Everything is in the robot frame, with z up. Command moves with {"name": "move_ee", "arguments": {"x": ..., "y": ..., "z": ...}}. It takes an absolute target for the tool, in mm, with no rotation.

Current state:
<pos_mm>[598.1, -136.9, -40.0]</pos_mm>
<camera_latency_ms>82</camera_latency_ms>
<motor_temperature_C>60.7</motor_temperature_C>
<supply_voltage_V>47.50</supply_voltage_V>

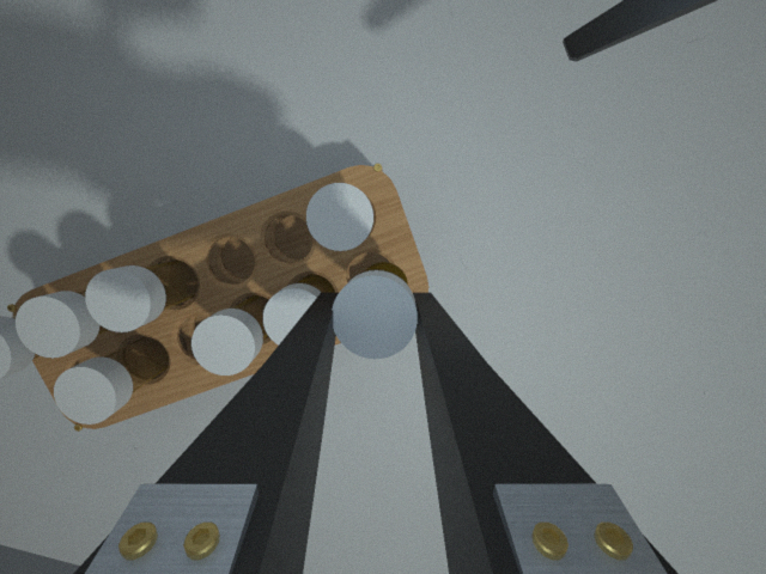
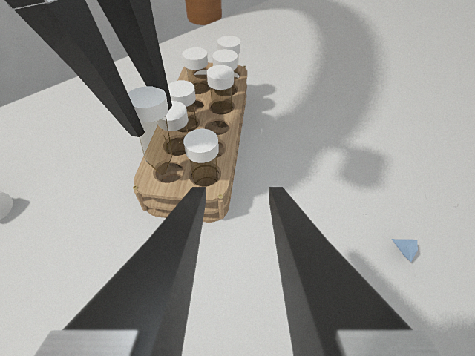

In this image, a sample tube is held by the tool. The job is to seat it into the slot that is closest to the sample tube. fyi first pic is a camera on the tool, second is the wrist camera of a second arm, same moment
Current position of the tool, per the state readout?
[598.1, -136.9, -40.0]
